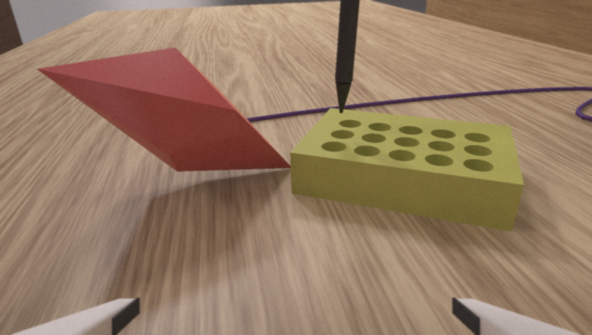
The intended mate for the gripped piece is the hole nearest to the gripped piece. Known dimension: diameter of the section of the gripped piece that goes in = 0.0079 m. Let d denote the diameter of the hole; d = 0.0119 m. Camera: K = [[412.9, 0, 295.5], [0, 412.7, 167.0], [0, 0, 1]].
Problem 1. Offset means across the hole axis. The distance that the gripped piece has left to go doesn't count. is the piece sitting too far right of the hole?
no
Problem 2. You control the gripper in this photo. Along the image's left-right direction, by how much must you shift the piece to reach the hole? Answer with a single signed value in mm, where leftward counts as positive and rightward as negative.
-1.0 mm
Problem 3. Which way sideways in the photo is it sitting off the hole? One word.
left
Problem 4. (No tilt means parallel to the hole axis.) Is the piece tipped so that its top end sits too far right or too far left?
right
